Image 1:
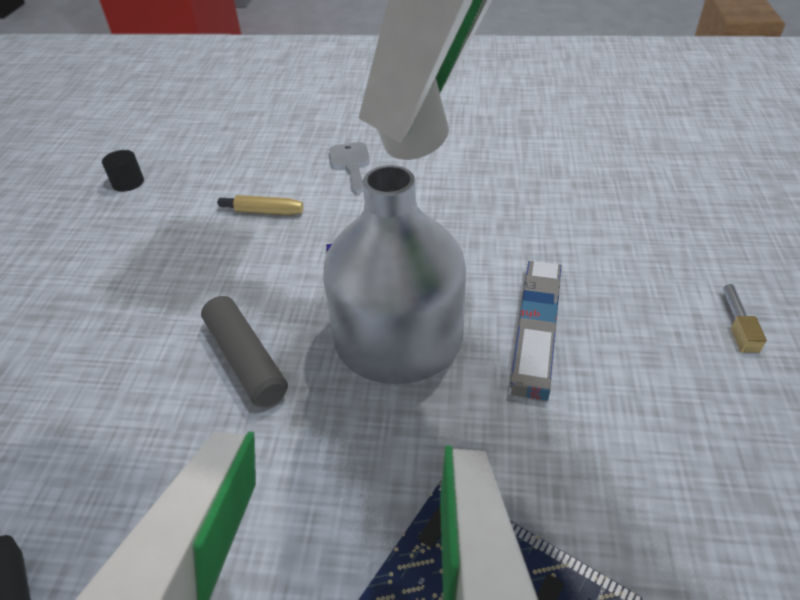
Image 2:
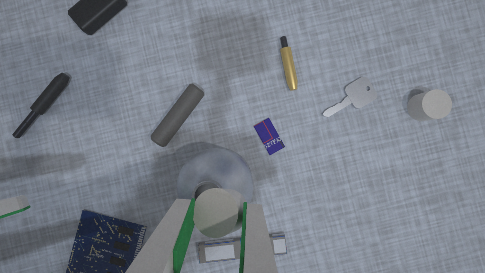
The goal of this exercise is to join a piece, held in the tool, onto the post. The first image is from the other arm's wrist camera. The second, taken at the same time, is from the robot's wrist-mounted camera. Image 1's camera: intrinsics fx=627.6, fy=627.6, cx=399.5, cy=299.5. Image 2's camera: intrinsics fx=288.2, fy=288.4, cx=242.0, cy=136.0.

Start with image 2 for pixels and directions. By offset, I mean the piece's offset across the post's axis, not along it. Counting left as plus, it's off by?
-14 mm
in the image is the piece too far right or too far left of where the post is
too far right
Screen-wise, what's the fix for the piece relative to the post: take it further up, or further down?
Take it further up on the screen.
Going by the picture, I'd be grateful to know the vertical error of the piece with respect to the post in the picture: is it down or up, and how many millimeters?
Down, 6 mm
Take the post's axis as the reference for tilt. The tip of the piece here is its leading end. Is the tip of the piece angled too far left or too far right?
Too far right
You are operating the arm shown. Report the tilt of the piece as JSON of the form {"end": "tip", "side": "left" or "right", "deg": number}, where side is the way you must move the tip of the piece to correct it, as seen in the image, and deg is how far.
{"end": "tip", "side": "left", "deg": 14}
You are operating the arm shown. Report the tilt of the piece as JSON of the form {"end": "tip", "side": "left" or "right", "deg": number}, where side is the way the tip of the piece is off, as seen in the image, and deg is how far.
{"end": "tip", "side": "right", "deg": 14}
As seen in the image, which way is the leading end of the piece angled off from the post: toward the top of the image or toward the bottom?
bottom
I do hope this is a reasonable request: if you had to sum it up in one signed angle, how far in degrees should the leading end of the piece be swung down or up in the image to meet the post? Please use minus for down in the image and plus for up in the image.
+9°
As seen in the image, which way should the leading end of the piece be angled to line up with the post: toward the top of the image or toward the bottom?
top
